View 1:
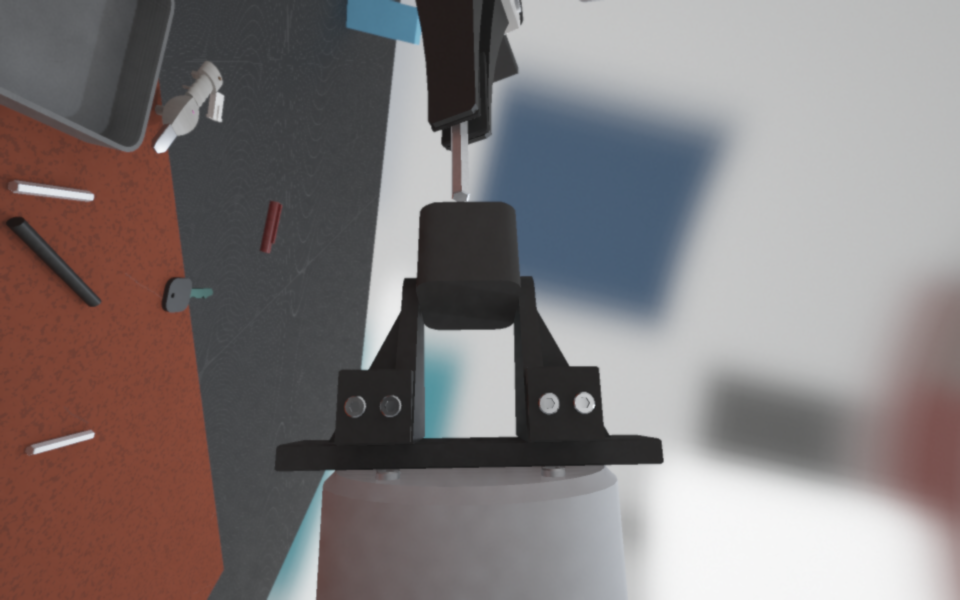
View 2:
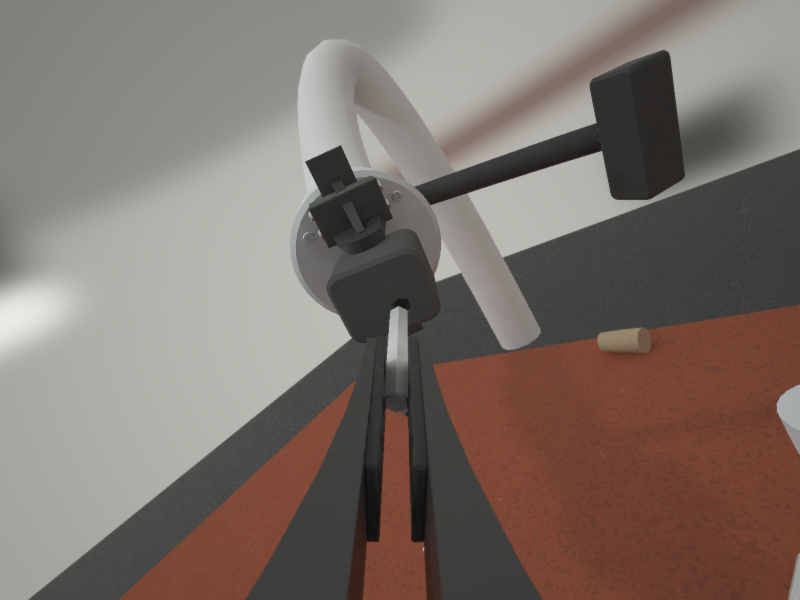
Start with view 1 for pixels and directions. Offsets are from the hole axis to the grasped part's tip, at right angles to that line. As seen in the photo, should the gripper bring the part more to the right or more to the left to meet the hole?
It should bring it more to the left.
